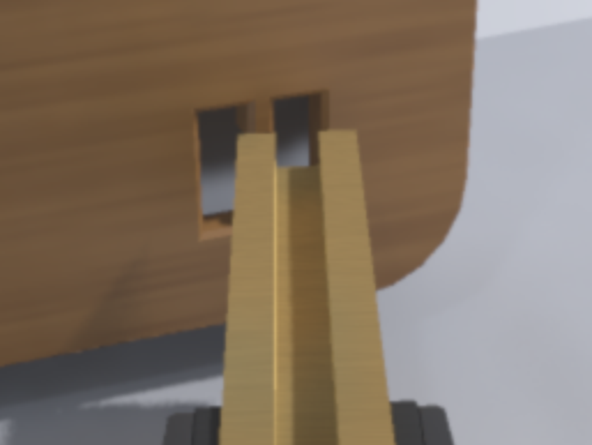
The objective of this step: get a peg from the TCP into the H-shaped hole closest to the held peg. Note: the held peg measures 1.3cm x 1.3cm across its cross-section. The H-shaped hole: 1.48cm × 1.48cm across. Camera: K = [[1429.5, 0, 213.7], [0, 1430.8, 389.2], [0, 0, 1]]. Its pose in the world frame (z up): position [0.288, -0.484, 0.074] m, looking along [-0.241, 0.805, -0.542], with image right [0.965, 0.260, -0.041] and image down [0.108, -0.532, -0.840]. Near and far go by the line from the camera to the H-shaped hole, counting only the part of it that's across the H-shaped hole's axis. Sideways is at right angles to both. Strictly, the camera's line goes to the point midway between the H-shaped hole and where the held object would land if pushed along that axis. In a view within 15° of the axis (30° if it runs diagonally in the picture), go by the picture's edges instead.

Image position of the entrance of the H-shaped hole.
x=263, y=165

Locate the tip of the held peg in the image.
x=298, y=186

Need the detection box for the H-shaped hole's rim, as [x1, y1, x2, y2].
[199, 97, 323, 230]

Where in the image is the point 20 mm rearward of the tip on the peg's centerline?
x=301, y=267

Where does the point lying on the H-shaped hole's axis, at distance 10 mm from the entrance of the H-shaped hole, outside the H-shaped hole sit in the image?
x=293, y=200

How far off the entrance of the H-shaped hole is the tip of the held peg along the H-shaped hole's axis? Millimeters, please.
5.1 mm

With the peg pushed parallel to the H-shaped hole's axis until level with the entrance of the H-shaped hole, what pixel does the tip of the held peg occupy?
x=283, y=169

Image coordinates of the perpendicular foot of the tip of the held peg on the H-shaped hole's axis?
x=278, y=182

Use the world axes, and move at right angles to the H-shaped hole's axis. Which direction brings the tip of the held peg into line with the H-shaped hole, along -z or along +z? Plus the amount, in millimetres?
0.9 mm +z

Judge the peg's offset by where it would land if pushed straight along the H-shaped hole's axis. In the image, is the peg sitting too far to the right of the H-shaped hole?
Yes

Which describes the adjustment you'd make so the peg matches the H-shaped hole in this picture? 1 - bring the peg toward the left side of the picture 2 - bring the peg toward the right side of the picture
1

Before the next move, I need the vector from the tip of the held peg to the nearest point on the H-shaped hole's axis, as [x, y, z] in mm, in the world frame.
[-2.0, -1.3, 0.9]

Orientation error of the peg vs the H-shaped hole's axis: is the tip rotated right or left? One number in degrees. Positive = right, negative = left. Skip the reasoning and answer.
+15.2

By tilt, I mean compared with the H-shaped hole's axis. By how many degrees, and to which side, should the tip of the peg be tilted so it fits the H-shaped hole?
15.2° to the left

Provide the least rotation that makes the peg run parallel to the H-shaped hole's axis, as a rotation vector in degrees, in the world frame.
[1, 0, 20]

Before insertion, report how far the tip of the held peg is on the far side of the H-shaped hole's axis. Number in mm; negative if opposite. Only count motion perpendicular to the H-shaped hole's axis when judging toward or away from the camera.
+2.1

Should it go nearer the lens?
Yes
